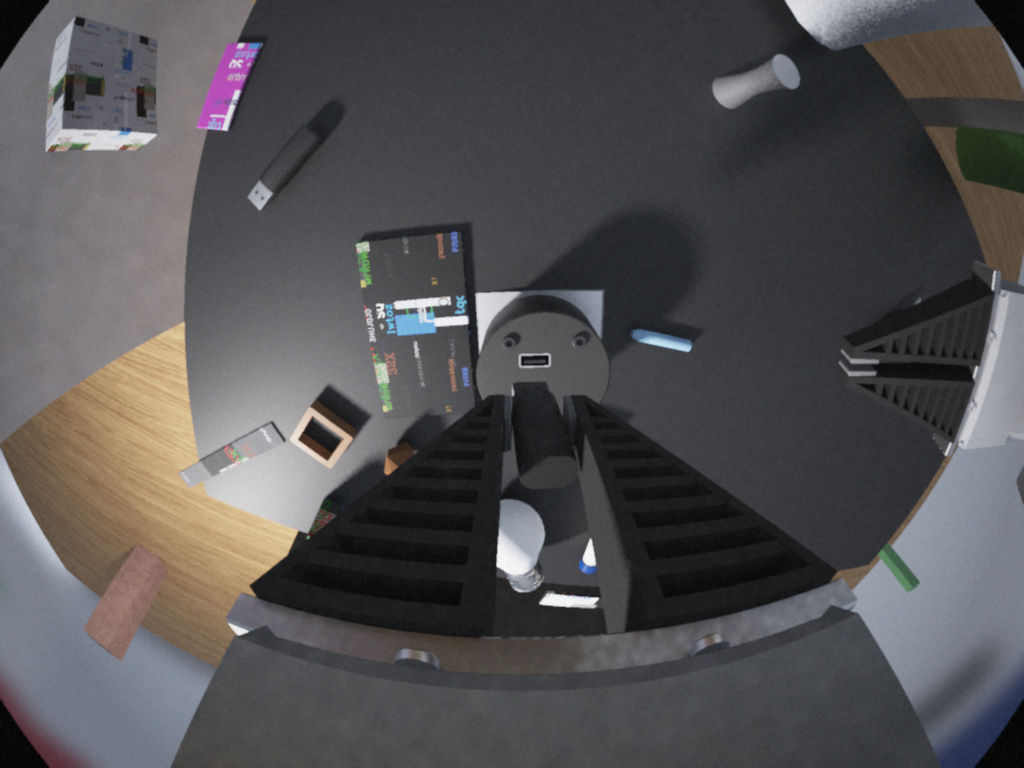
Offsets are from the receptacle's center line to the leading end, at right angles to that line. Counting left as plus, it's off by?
3 mm

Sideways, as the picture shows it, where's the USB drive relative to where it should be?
Too far left

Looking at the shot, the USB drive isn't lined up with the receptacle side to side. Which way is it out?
Left

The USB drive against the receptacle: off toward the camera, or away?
toward the camera

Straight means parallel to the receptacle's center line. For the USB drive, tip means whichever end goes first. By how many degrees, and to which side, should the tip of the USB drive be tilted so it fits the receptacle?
4° to the right

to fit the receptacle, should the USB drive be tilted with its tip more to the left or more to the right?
right

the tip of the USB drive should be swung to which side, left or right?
right
